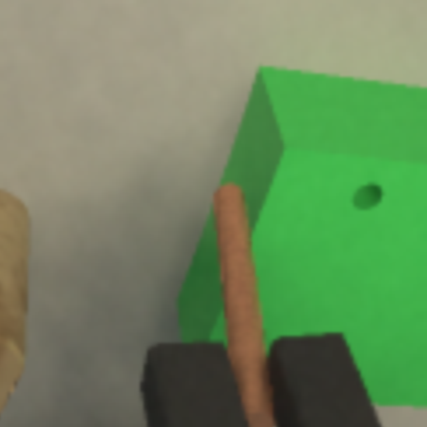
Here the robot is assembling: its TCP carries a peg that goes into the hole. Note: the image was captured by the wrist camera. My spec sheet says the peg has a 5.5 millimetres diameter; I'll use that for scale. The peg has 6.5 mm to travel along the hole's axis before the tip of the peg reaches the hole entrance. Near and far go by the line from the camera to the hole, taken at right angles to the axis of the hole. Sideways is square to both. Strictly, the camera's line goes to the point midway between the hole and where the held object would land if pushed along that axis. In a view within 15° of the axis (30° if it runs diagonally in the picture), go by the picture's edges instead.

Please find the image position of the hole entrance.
(367, 197)

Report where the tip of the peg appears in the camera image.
(228, 197)

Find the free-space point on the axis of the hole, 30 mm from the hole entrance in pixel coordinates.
(407, 311)

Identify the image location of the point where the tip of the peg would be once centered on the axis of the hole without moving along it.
(375, 219)

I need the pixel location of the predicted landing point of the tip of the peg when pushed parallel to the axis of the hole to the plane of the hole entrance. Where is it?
(223, 174)

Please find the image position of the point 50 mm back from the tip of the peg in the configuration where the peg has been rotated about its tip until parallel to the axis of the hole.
(270, 421)

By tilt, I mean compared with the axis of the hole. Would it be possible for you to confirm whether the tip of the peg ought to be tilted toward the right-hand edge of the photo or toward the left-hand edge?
It ought to be tilted toward the left-hand edge.

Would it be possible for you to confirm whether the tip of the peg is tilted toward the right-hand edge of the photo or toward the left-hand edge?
It is tilted toward the right-hand edge.

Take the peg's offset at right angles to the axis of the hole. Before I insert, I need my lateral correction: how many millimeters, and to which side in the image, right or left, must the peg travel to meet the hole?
23.5 mm, right

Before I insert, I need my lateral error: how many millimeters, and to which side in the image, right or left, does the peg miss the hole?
23.5 mm, left

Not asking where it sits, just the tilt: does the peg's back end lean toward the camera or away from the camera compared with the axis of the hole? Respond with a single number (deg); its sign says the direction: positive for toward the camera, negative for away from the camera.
3

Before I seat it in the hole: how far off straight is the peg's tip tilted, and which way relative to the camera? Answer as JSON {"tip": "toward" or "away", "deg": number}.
{"tip": "away", "deg": 3}

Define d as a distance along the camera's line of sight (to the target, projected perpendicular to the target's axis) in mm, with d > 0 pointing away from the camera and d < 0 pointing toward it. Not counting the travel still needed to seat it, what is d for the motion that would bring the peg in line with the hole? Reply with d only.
16.1
